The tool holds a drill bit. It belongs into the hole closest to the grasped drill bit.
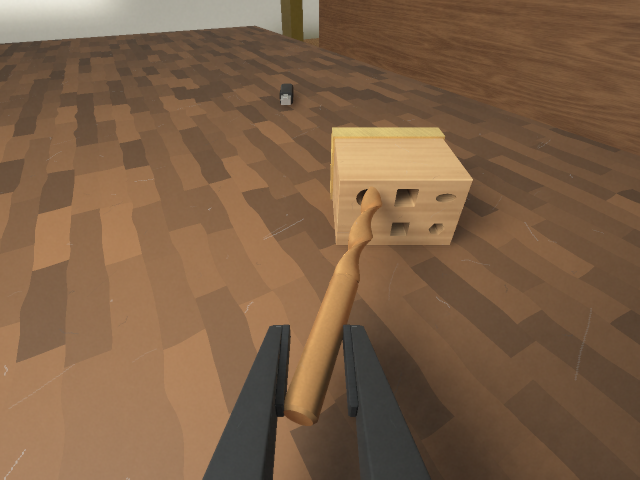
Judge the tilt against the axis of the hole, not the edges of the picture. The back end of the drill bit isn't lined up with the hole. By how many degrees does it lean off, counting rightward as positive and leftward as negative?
-18°
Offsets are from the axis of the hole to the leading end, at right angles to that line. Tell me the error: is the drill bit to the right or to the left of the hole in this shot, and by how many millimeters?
To the right, 4.7 millimeters
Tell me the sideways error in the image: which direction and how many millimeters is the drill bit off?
Right, 4.7 mm
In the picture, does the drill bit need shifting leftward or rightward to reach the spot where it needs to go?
It needs shifting leftward.
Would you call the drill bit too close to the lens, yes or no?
Yes
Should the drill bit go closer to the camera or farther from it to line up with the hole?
Farther
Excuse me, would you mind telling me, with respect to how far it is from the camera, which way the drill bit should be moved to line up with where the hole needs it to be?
Farther from the camera
